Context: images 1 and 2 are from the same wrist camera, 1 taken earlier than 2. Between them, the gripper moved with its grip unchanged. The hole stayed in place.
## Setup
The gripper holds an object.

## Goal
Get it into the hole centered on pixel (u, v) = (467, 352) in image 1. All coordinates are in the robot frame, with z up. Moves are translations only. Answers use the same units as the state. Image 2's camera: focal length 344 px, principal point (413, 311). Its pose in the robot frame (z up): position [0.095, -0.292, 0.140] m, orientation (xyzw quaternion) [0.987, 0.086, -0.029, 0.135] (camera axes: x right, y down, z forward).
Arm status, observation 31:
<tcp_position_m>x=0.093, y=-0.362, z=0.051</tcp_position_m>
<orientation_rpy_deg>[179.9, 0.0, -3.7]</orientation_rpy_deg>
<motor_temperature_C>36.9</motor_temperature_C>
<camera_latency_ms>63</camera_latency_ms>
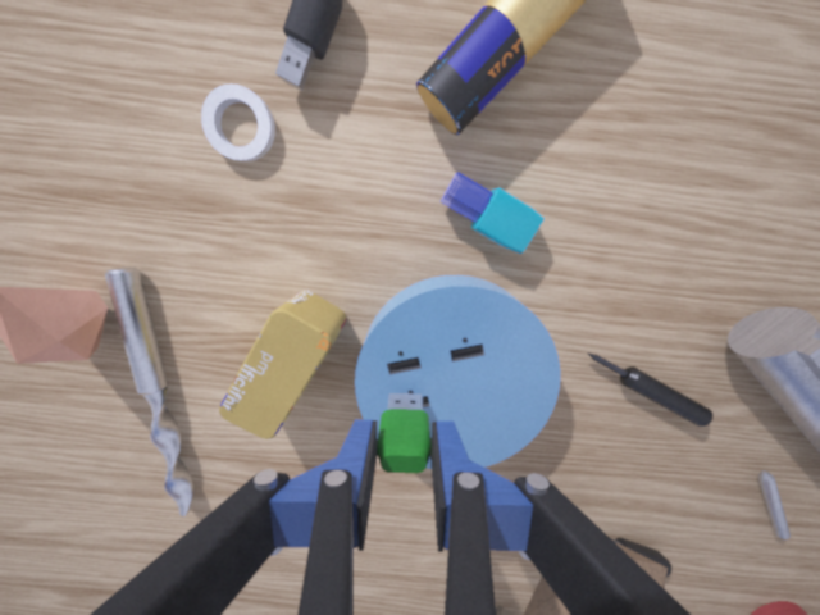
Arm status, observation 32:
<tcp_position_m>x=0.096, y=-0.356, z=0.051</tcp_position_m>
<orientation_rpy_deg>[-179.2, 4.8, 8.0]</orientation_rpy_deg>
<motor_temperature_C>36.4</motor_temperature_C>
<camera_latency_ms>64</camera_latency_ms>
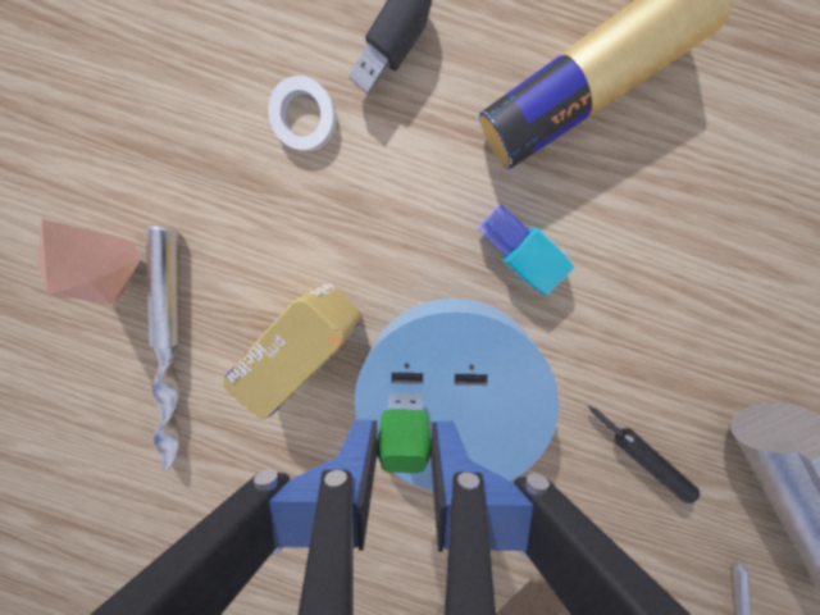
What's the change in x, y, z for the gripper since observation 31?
x=0.003, y=0.006, z=0.000

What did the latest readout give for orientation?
[-179.2, 4.8, 8.0]
